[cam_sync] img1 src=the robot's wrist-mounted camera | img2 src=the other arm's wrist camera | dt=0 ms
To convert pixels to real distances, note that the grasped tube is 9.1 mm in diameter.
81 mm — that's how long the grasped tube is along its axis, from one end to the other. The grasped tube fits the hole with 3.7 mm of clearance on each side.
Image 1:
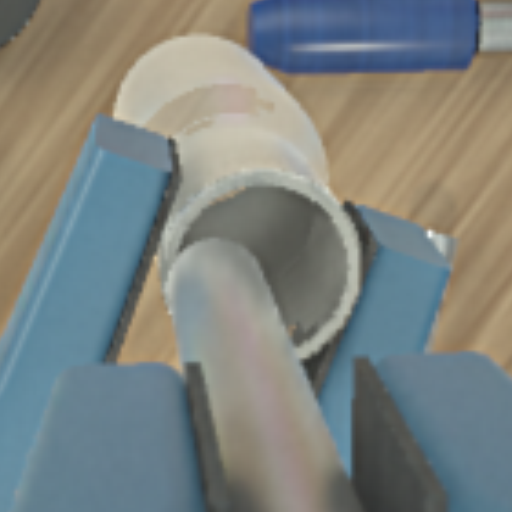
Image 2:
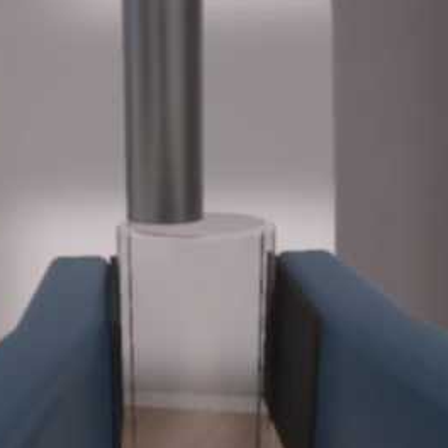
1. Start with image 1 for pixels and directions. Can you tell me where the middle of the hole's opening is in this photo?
[261, 271]

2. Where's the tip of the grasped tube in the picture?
[215, 286]

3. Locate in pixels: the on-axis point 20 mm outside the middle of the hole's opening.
[282, 319]

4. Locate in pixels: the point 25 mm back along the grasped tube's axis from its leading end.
[234, 350]

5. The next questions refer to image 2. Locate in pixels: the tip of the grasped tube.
[164, 218]

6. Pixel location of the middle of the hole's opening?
[195, 222]

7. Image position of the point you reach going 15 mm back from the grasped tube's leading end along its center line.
[163, 86]

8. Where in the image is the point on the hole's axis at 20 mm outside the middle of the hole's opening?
[195, 49]

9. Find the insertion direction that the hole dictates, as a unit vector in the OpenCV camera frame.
[0.03, 0.96, 0.28]

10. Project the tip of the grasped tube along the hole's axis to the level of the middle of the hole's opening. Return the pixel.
[164, 227]

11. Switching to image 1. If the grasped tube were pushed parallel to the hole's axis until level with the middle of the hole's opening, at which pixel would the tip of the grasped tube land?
[214, 283]

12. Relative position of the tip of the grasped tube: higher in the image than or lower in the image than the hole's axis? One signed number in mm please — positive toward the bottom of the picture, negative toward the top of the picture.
1

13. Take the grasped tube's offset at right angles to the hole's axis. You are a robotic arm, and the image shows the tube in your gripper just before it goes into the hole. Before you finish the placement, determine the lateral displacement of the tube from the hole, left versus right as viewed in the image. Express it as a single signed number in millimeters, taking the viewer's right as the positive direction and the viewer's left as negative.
-4 mm

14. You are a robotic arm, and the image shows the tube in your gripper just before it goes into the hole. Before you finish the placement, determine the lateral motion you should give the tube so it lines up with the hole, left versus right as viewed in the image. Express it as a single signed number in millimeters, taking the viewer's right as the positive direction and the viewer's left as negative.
+4 mm
